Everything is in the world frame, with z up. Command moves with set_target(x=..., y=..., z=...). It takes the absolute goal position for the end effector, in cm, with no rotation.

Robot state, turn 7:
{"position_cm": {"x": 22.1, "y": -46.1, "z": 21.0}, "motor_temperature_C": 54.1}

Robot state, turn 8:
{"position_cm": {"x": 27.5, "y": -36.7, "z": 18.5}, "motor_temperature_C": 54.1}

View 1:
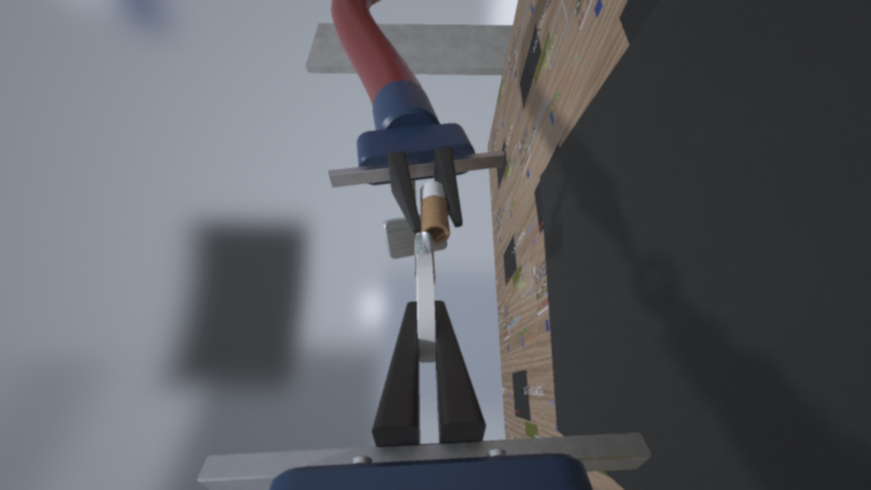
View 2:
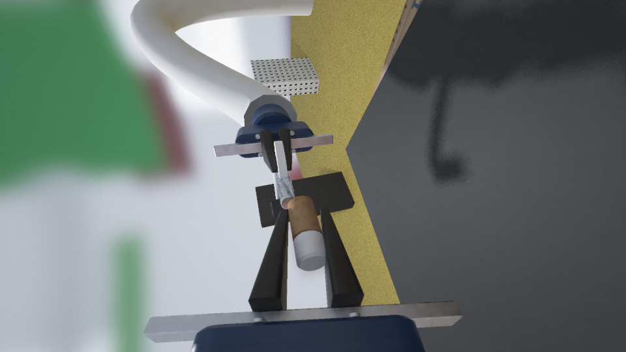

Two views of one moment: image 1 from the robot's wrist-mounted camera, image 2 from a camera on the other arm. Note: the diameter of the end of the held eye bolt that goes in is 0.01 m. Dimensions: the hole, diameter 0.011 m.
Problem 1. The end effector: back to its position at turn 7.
set_target(x=22.1, y=-46.1, z=21.0)
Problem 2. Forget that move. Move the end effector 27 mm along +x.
set_target(x=30.2, y=-36.7, z=18.5)
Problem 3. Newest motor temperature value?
54.1 C
